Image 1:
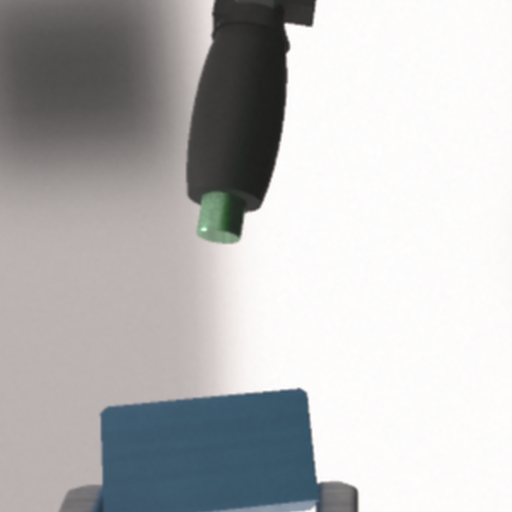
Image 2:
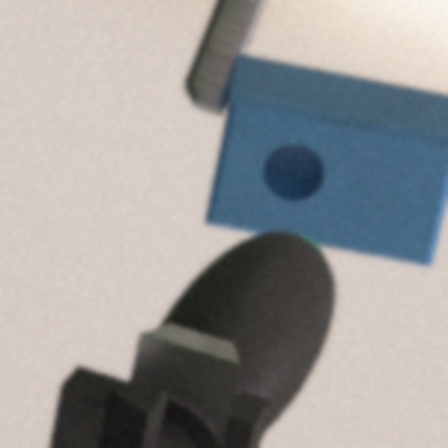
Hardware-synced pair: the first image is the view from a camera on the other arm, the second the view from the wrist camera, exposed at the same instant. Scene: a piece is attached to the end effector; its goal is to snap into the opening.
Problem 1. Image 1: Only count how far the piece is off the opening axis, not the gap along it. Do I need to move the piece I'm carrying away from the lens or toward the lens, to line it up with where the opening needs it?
I need to move it away from the lens.

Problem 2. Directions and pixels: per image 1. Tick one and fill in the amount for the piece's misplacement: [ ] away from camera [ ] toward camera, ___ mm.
Toward camera, 1 mm

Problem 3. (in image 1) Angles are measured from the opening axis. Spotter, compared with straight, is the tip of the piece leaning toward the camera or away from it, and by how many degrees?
Away from the camera, 2°

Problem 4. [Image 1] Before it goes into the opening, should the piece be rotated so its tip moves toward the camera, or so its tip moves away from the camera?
It should be rotated so its tip moves toward the camera.

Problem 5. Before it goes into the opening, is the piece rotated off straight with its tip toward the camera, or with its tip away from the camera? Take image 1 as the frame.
It's rotated with its tip away from the camera.

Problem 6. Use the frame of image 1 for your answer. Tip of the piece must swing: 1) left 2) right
2

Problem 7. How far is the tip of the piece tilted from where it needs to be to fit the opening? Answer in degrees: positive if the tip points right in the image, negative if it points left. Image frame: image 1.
-13°

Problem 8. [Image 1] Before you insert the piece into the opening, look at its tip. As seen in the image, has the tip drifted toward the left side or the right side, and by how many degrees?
The left side, 13 degrees

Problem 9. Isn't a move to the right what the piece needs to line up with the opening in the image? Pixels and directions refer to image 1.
Yes
